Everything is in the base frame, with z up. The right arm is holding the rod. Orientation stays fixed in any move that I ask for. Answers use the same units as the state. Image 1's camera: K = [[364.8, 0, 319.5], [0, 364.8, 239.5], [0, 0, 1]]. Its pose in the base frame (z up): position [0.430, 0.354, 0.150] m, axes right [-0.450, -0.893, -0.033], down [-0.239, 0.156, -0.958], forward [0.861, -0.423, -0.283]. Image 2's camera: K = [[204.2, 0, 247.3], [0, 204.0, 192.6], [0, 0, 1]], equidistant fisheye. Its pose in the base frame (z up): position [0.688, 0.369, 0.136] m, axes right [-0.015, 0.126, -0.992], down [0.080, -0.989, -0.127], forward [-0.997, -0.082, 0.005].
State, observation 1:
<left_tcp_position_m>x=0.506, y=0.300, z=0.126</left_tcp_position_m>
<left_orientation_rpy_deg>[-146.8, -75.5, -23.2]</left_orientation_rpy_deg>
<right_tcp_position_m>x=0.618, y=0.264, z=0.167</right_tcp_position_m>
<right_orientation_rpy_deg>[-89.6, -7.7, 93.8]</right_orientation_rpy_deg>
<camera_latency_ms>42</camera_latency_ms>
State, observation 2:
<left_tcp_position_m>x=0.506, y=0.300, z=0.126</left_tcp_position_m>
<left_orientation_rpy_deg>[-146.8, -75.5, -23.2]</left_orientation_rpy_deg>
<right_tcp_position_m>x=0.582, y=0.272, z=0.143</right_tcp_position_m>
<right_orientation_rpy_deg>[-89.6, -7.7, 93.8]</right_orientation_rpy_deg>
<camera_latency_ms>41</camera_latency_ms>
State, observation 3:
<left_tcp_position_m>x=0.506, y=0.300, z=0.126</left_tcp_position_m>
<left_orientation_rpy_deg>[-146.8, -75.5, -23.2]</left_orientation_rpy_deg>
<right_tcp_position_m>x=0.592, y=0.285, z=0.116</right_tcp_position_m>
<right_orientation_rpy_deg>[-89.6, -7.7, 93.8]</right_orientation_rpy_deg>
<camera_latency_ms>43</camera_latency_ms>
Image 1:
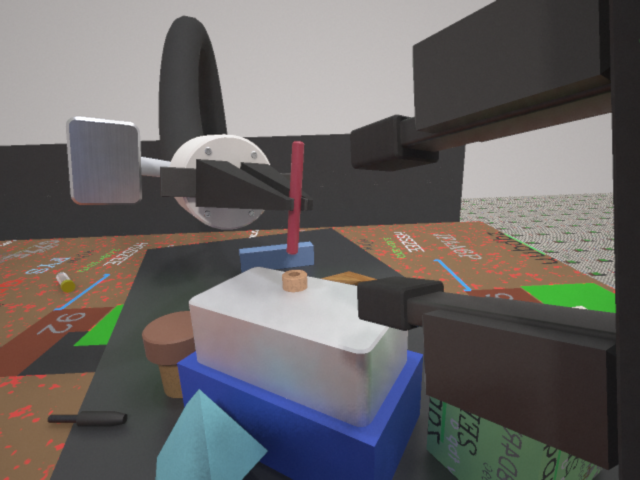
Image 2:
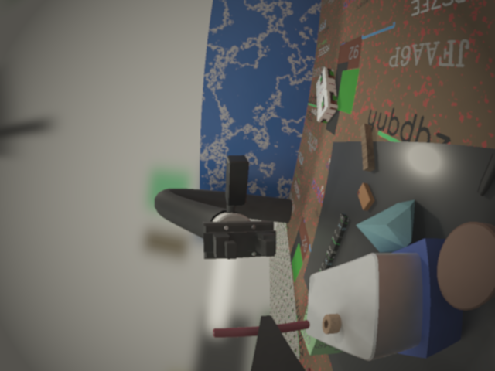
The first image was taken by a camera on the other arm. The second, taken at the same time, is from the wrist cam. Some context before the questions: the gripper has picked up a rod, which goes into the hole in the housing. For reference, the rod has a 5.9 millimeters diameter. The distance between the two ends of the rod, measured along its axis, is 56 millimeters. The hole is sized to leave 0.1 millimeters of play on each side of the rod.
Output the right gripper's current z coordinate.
0.116

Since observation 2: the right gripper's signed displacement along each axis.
x=0.010, y=0.013, z=-0.027

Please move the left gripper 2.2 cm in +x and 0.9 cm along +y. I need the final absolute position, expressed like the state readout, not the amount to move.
x=0.528, y=0.309, z=0.126
